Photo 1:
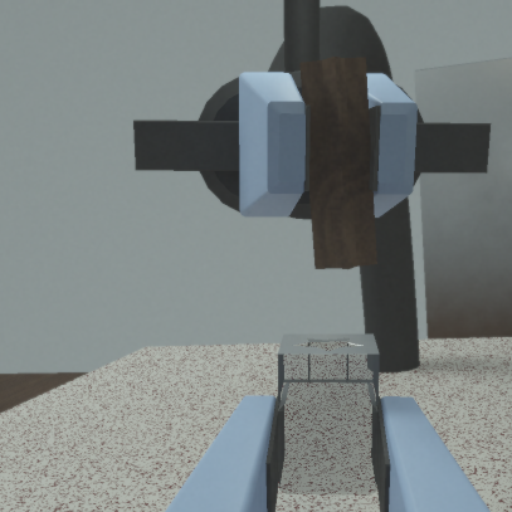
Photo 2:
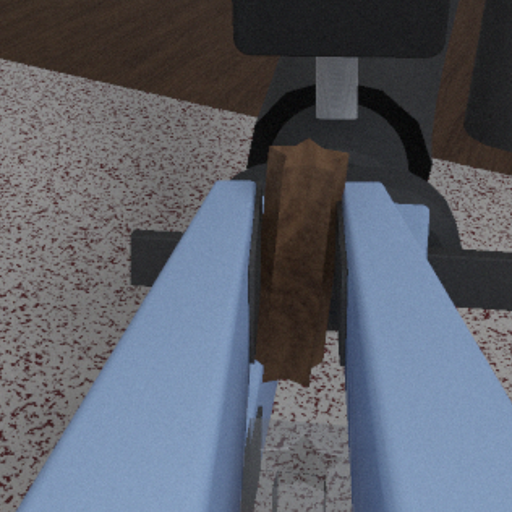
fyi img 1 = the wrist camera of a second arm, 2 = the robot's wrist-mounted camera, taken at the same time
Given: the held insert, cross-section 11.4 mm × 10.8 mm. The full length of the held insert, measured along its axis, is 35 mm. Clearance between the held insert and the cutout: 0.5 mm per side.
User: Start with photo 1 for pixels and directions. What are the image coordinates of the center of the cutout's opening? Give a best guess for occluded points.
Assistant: [328, 343]

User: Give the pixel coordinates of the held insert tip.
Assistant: [345, 265]

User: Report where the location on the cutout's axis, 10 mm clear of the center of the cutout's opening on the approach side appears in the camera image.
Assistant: [328, 292]

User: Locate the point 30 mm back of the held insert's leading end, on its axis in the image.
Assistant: [334, 94]

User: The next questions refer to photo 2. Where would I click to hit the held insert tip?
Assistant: [286, 365]

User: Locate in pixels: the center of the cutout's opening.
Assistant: [301, 463]

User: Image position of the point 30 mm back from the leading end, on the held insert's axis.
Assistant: [305, 189]

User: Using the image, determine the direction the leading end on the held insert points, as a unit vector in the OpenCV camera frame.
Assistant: [-0.07, 0.92, 0.38]

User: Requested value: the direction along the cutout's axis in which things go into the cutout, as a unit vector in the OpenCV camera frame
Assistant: [0.00, 0.92, 0.38]

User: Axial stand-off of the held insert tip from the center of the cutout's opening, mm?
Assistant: 15.4 mm

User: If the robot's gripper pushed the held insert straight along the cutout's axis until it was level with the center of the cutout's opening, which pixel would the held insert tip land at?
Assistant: [284, 445]

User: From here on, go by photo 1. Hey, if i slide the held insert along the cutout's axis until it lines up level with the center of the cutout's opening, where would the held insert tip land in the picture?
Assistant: [344, 347]

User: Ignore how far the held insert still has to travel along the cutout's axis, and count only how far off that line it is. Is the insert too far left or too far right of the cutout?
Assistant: right

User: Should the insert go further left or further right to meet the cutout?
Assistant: left

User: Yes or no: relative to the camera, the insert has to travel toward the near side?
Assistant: No

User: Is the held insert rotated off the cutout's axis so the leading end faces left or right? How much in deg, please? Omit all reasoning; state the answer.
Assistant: right, 4°

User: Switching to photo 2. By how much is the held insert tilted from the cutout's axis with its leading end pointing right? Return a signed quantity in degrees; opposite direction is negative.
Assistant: -4

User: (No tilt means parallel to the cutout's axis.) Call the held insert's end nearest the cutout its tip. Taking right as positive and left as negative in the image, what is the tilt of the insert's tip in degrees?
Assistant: -4°
